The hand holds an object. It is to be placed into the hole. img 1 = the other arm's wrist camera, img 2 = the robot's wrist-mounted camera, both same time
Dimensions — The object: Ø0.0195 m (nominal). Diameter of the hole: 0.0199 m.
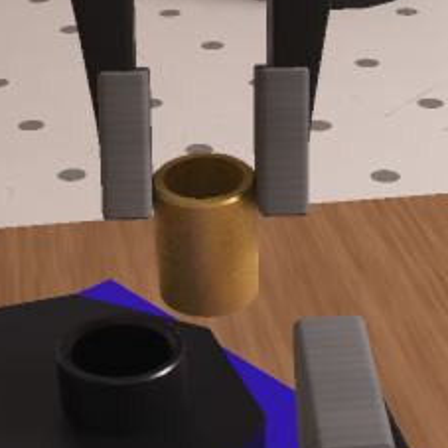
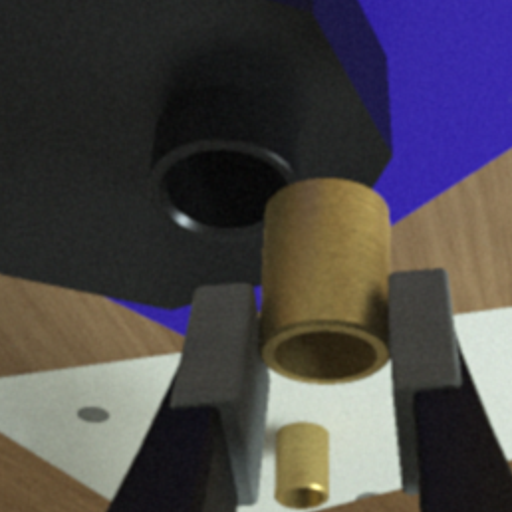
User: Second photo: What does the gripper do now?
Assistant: Swing the object's tail end 5° towards the camera, pivoting on its leading end. Move the object 16.7 mm left and 7.4 mm away from the camera. Then push it straight in.
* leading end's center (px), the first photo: (208, 287)
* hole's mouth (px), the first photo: (120, 346)
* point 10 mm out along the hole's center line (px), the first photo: (118, 302)
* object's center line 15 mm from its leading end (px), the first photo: (205, 222)
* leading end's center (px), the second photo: (327, 216)
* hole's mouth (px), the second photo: (225, 195)
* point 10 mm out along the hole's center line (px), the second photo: (221, 241)
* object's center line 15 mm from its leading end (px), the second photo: (326, 297)
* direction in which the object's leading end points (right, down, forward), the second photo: [-0.01, -0.84, 0.55]
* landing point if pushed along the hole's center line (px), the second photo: (326, 168)
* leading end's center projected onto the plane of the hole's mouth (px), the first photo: (209, 331)

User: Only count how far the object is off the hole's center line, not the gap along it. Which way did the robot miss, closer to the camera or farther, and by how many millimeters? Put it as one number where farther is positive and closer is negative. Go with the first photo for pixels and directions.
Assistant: +4.1 mm

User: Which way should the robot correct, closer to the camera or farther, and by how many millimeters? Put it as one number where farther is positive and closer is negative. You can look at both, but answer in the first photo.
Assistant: -4.1 mm
